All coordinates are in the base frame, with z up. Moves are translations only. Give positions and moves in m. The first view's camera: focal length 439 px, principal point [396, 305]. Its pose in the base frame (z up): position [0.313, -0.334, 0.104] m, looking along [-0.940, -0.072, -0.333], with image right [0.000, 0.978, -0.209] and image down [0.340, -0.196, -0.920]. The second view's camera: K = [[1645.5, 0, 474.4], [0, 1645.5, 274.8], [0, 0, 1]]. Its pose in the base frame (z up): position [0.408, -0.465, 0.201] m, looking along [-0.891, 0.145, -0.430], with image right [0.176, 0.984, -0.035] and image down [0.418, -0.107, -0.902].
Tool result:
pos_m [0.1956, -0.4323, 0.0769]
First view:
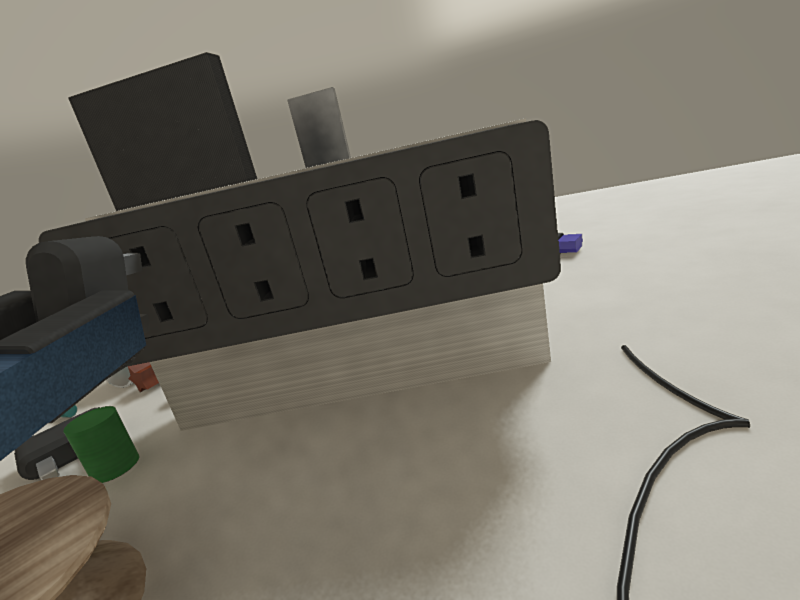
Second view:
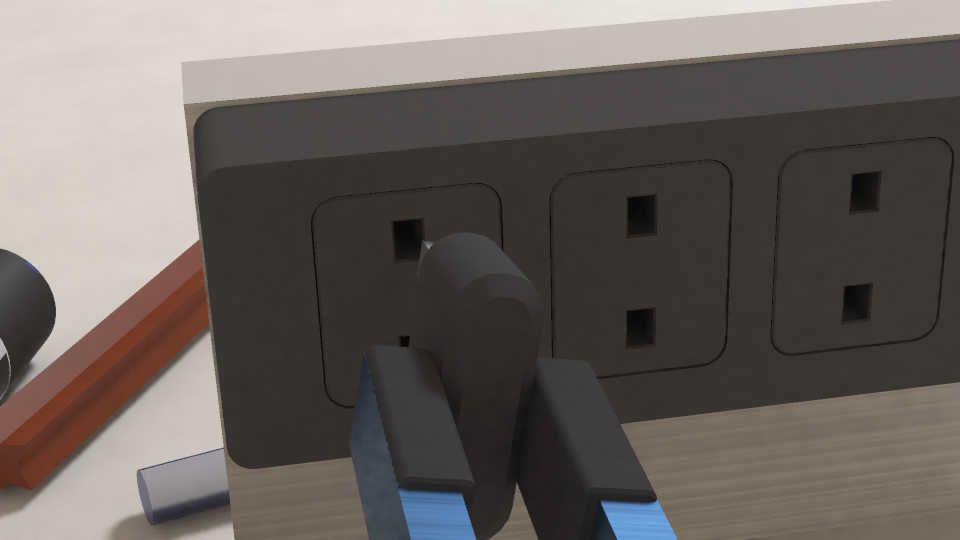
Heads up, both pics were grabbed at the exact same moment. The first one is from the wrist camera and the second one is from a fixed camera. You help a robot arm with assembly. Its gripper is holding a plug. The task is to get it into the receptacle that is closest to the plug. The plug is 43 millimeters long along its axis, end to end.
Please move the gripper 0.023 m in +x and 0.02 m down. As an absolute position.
[0.2186, -0.4323, 0.0569]
